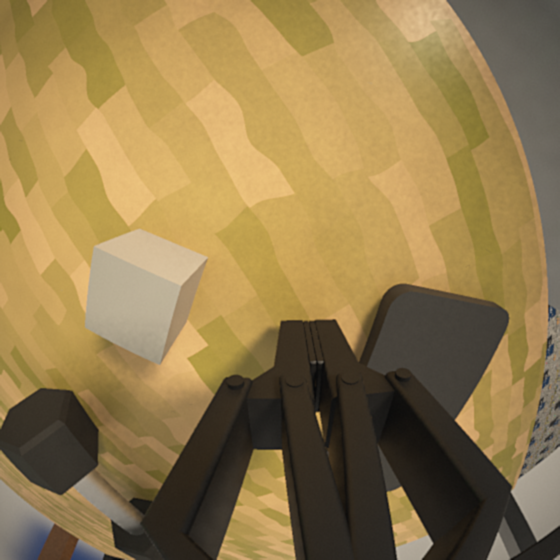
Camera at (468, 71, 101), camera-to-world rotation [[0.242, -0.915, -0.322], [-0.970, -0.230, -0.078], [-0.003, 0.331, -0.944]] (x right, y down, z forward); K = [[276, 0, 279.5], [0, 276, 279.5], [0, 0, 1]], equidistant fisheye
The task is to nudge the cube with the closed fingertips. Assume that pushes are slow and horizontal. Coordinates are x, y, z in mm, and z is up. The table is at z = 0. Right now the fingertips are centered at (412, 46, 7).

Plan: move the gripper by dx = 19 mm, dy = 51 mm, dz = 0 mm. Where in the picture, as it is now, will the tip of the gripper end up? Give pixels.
(188, 271)

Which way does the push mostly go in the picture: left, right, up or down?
left

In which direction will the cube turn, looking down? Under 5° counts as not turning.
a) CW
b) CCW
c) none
b
